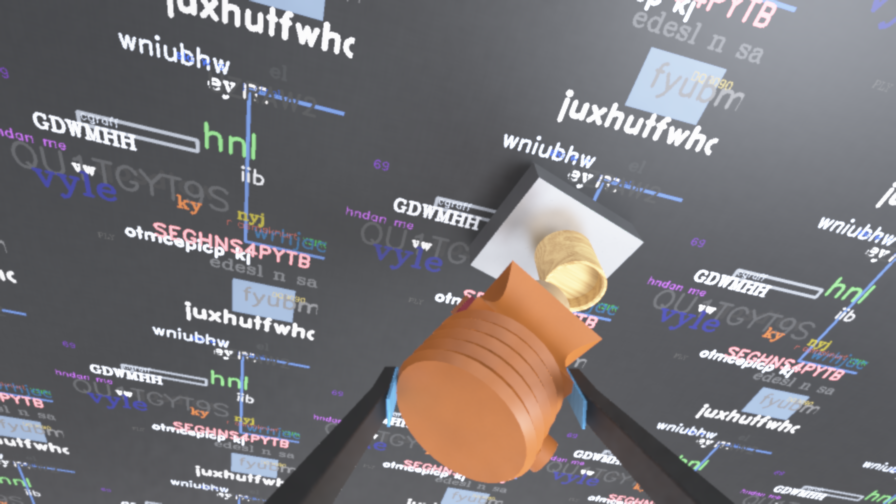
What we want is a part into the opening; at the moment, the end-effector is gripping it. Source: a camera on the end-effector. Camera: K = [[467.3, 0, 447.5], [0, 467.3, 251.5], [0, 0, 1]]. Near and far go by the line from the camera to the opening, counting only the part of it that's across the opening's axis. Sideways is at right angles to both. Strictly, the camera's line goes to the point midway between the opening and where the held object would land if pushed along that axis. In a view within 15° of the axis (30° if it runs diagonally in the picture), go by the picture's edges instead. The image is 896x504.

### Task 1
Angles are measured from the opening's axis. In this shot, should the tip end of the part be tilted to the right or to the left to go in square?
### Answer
It should be tilted to the left.
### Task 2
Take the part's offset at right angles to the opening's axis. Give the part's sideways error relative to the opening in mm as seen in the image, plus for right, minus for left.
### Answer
-17.3 mm
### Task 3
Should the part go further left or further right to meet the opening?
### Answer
right
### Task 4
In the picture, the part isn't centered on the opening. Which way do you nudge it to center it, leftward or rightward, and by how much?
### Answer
Rightward, 17.3 mm
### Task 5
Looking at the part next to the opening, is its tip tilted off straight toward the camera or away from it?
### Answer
Its tip is tilted off away from the camera.
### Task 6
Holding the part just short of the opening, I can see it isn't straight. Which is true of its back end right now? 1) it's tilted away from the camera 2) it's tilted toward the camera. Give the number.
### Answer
2
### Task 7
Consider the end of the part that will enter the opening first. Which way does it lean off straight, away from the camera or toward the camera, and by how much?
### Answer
Away from the camera, 15°
